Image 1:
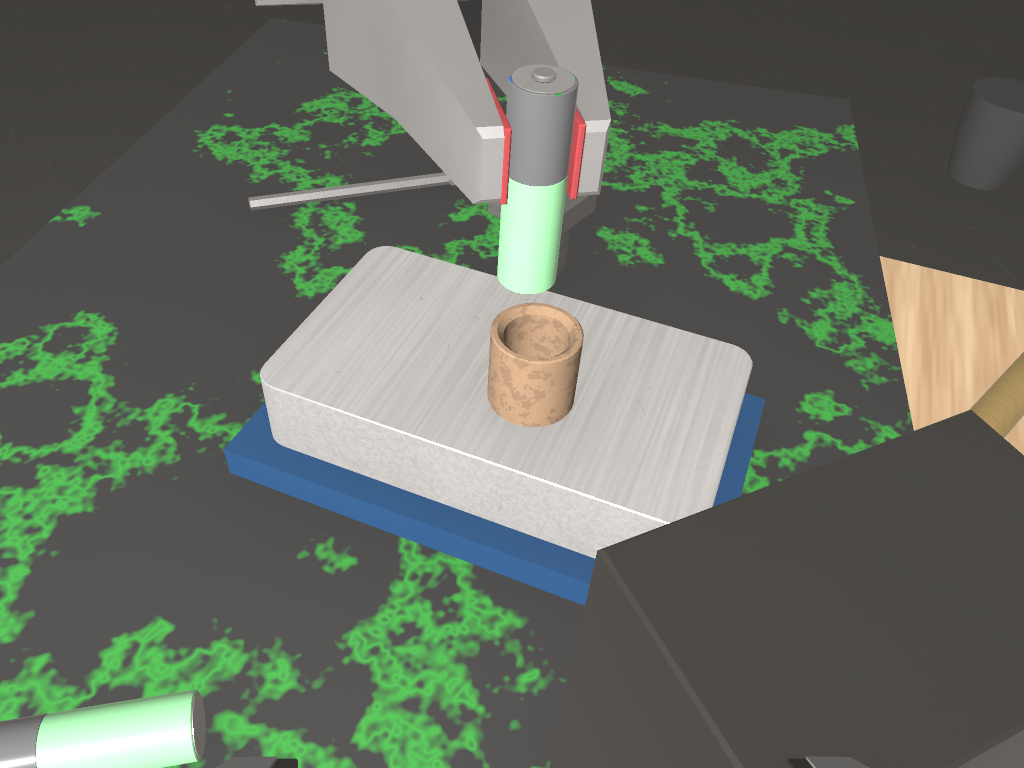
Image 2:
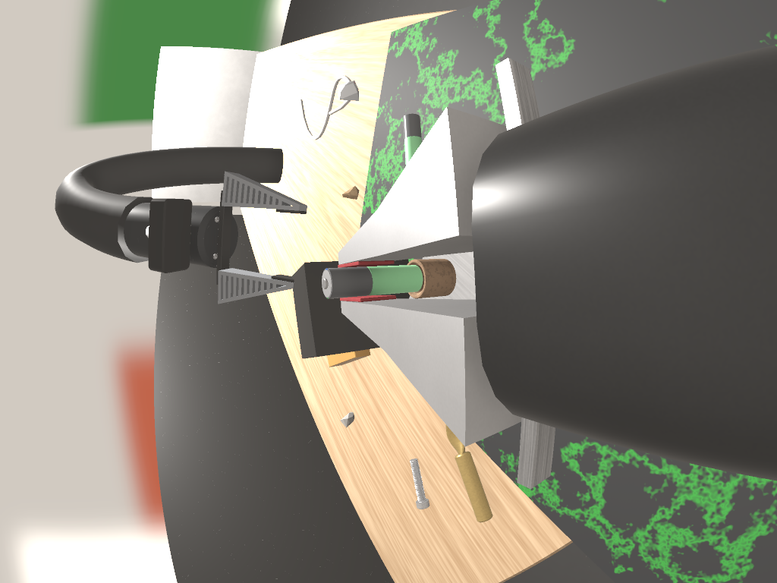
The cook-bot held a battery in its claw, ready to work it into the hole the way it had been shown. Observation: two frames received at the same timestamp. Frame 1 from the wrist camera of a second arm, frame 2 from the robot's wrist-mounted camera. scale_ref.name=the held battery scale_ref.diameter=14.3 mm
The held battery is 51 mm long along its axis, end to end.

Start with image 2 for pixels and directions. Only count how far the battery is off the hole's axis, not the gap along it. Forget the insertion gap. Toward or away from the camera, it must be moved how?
Away from the camera

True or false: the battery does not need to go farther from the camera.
False

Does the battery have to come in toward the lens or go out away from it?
out
